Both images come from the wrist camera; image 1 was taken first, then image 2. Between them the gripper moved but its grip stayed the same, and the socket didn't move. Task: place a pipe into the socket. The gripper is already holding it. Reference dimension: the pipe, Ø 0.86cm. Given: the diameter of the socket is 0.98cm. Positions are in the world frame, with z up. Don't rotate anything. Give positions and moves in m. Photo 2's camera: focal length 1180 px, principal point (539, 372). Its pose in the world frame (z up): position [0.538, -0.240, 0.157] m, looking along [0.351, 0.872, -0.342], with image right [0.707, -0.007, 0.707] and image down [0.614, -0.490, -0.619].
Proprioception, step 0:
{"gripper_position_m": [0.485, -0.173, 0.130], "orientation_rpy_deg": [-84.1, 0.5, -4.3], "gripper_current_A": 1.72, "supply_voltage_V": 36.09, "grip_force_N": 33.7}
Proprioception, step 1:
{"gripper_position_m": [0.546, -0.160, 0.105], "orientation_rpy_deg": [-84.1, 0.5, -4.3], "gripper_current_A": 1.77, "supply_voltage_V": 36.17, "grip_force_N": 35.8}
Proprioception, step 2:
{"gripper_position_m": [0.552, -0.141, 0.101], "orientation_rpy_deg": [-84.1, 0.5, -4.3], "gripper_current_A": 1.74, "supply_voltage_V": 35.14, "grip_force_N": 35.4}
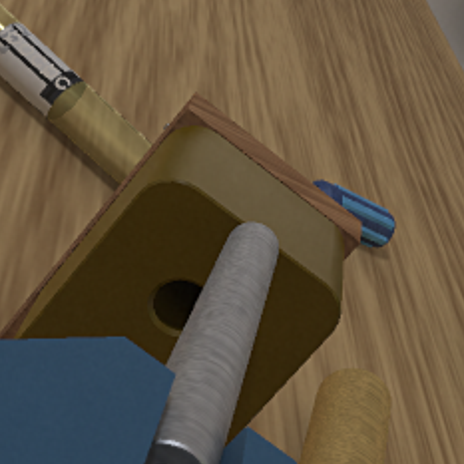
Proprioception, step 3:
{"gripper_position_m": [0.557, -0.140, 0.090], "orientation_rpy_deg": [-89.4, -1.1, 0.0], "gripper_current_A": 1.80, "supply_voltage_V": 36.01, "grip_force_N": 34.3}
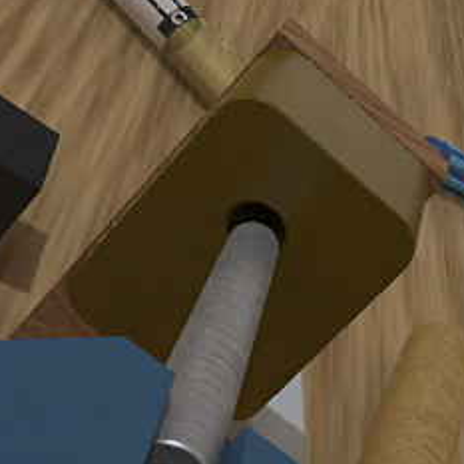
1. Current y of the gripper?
-0.140 m

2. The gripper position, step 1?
[0.546, -0.160, 0.105]

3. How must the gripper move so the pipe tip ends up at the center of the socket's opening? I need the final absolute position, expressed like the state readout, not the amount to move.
[0.556, -0.137, 0.091]
